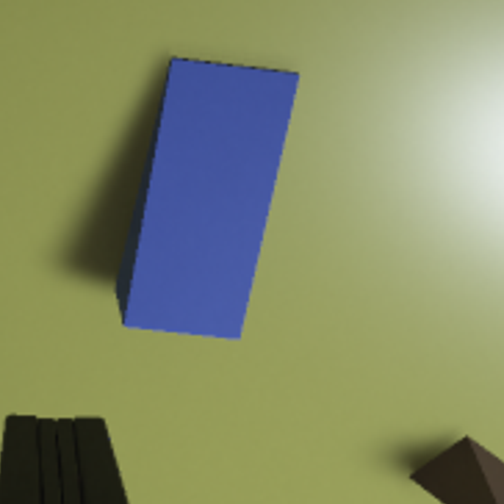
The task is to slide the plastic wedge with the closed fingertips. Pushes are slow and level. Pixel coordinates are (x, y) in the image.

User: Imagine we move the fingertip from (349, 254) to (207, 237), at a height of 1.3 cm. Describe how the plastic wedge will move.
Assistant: It slides along with almost no turn.
